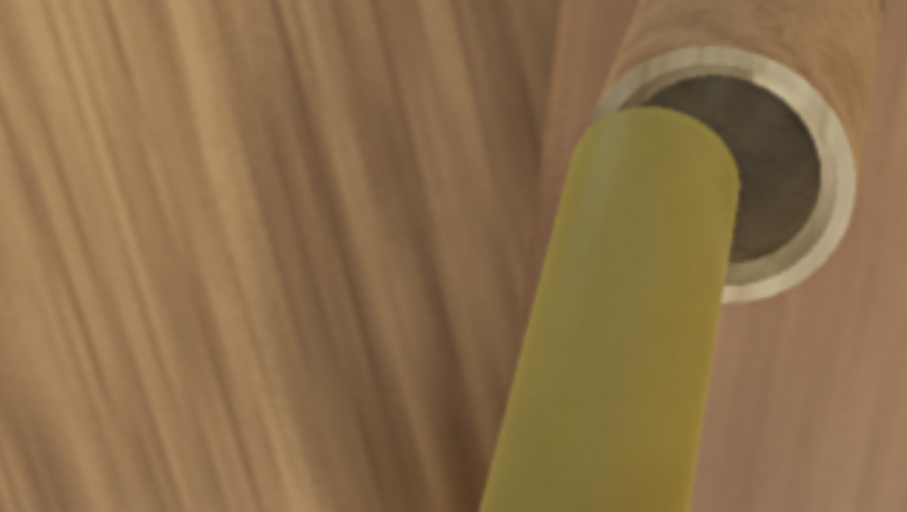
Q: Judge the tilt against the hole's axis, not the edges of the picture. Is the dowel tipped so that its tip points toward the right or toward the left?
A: Its tip points toward the left.
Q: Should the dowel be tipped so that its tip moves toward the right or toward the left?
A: Its tip should move toward the right.
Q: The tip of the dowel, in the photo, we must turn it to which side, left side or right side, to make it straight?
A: right
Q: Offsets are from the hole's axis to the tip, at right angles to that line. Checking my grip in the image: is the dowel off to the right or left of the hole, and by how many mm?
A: Left, 4.6 mm
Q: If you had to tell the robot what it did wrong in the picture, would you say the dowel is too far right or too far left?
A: I'd say it's too far left.
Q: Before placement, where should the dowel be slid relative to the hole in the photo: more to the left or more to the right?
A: It should be slid more to the right.
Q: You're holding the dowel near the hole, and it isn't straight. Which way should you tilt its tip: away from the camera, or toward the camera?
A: away
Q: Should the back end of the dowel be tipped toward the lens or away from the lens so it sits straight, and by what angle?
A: Toward the lens, 9°
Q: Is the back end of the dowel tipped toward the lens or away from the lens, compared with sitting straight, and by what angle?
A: Away from the lens, 9°
